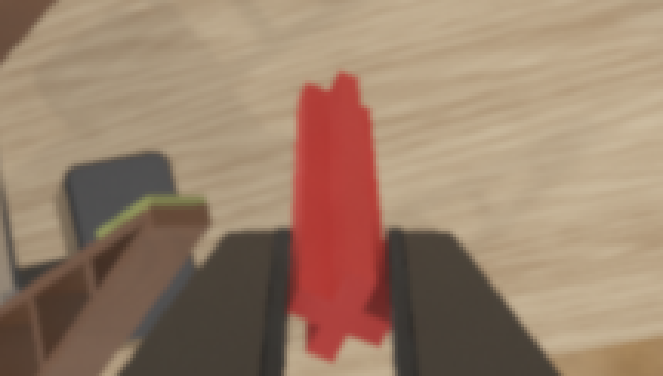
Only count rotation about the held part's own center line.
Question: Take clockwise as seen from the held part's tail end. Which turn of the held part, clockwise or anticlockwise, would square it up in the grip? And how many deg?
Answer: 24 deg anticlockwise
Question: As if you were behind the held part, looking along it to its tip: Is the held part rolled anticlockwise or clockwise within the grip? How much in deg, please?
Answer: 24 deg clockwise
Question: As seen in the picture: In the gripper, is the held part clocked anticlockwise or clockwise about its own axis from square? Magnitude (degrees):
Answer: 24 deg clockwise
